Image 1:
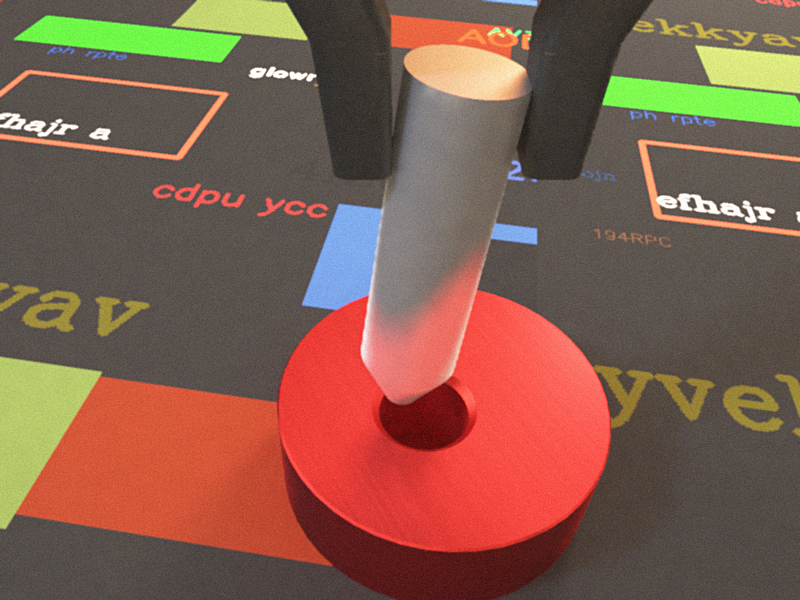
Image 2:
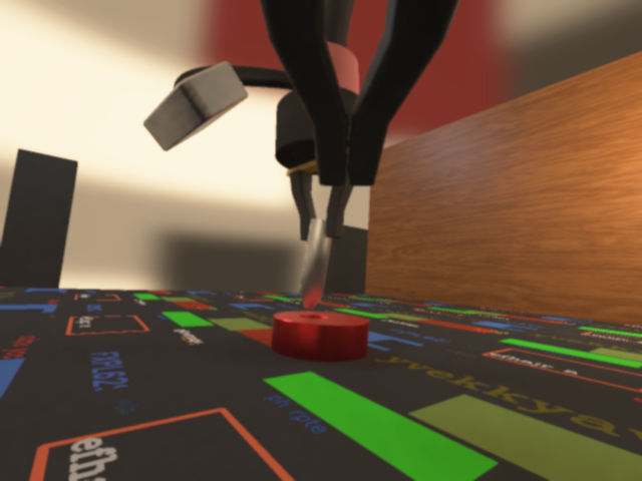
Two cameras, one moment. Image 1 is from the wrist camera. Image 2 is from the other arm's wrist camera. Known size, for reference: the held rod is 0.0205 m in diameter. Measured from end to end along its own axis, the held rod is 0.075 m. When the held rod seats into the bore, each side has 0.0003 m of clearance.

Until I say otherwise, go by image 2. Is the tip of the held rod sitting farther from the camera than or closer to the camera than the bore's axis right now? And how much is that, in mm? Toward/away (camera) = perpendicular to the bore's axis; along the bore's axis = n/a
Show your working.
Image 2: leading end at (308, 308), bore at (313, 316)
Image 1: leading end at (400, 392), bore at (424, 407)
Let g be the gap along the axis, d the offset away from image 2's camera, and s the offset to the right in image 2
s ≈ -4.7 mm
In image 2 it looks 6.7 mm out along the axis: 0.99 g + 0.13 d = 6.7
In image 1 it looks -5.7 mm across the axis (right is positive): -0.79 d + 0.61 s = -5.7
Solving: g = 6.3 mm, d = 3.6 mm
So: farther, 3.6 mm
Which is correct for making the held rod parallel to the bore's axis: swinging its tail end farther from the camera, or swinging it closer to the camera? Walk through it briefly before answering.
If it were straight, the held rod would be seen about 84° from end-on
It's seen about 82° from end-on
Its tail end leans 84 - 82 = 2° closer to the camera, so its leading end points farther from the camera
So: farther
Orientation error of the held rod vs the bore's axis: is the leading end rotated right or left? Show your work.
Leading end at (308, 308)
50 mm back along its center line: (317, 249)
If it were straight, that would be at (312, 249)
The difference has a component of 5.6 px right
At about 1.16 px/mm, that's 5.6 / 1.16 = 4.8 mm
Its tail end leans asin(4.8 / 50) = 6° that way, so its leading end points left
So: left
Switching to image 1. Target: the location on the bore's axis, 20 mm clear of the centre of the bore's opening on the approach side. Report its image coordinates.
(431, 348)
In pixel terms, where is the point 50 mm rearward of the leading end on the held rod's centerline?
(440, 206)
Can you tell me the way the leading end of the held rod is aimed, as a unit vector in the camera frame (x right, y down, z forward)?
[-0.14, 0.75, 0.64]
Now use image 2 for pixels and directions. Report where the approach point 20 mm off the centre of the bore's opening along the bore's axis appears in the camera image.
(315, 292)
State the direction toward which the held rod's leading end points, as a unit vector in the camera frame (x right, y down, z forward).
[-0.16, 0.98, -0.08]
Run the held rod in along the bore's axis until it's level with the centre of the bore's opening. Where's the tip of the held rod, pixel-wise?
(308, 315)
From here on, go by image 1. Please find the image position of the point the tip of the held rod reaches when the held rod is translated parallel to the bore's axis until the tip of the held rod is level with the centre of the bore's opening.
(399, 409)
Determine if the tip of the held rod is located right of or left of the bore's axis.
left
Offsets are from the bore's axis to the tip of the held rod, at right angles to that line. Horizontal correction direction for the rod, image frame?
right
